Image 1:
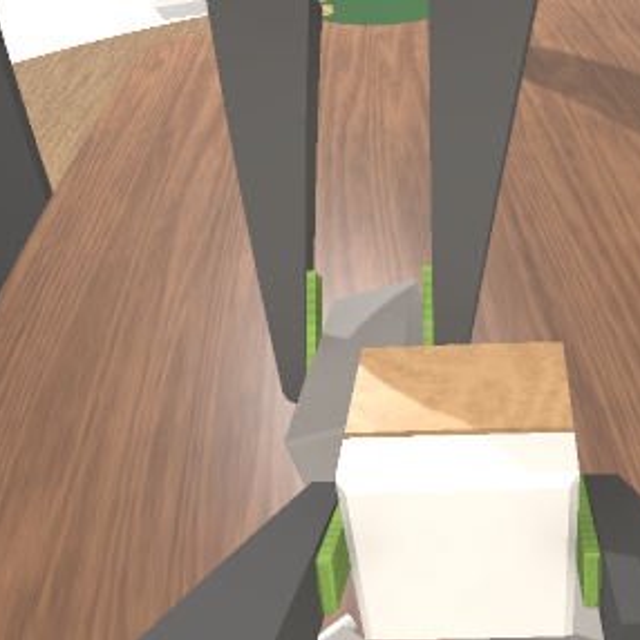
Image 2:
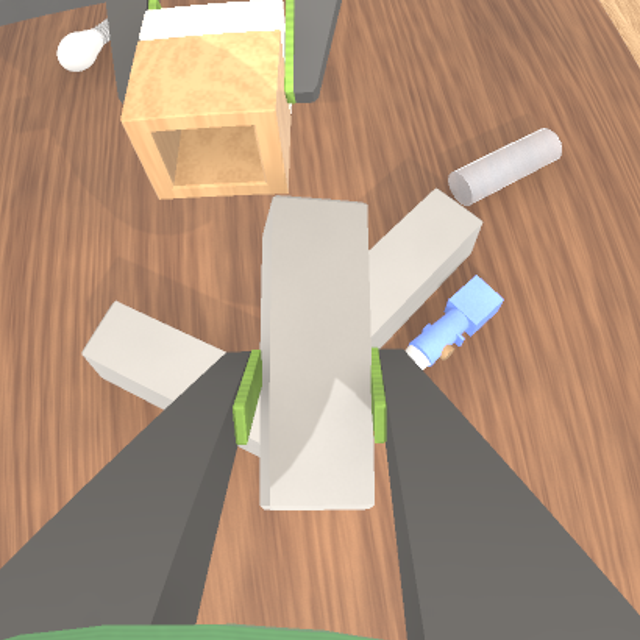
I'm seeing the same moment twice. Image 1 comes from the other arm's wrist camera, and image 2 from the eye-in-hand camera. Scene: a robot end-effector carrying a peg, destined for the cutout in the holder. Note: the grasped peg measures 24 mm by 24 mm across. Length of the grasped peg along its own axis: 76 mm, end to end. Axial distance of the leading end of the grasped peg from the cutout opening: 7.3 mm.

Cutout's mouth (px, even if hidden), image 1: (466, 424)
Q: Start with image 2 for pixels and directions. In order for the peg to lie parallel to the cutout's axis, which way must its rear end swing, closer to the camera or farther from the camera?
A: Closer
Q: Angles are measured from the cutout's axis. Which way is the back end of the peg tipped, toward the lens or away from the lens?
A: Away from the lens
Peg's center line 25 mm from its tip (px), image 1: (367, 417)
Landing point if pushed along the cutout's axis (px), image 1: (351, 499)
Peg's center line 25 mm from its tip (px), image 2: (312, 305)
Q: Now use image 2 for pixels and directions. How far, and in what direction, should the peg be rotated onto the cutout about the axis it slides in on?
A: 13 degrees counterclockwise
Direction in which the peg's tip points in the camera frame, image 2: [-0.02, -0.98, 0.21]
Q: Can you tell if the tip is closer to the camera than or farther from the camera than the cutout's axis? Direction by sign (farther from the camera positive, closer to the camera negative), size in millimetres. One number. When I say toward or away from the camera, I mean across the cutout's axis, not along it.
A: 14
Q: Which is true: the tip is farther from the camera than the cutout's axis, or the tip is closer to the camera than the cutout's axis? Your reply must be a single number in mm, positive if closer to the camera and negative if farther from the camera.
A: -14
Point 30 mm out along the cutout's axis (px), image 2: (200, 266)
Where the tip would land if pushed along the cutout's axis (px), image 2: (312, 193)
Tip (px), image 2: (312, 216)
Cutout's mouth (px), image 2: (210, 159)
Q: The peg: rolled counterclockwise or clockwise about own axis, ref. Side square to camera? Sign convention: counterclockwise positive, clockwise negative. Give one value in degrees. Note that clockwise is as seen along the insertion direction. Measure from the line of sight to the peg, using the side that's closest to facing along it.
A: -10
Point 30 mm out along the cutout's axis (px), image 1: (469, 345)
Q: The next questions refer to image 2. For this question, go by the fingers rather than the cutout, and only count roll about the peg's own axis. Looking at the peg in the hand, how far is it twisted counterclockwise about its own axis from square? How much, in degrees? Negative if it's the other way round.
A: -13
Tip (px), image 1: (354, 477)
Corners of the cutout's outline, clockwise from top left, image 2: (149, 133), (253, 126), (264, 183), (173, 188)
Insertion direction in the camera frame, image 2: [-0.02, -0.96, 0.28]
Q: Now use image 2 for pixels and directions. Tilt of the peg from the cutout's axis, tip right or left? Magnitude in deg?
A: 1° left
